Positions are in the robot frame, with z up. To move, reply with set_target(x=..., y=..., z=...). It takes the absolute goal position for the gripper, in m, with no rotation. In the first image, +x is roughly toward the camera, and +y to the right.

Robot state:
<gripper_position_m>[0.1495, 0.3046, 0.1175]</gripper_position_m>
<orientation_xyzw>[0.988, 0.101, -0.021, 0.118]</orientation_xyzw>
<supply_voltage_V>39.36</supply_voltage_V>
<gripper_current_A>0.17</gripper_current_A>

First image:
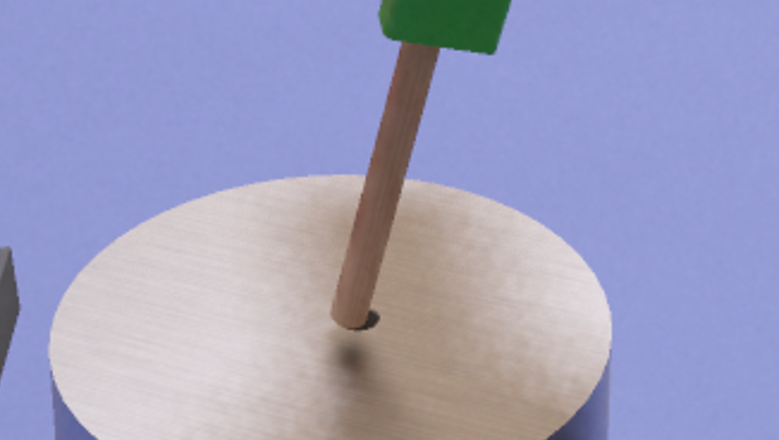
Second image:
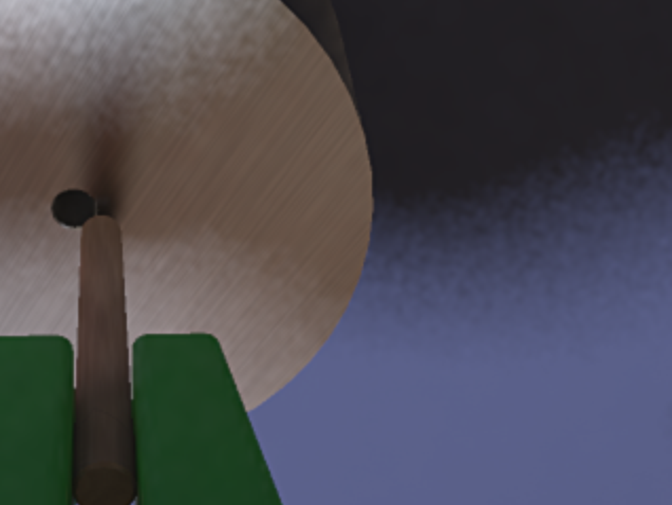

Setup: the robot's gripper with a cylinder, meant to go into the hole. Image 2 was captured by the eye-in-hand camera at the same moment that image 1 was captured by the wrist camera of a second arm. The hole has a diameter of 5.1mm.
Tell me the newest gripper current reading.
0.17 A
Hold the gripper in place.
set_target(x=0.1495, y=0.3046, z=0.1175)
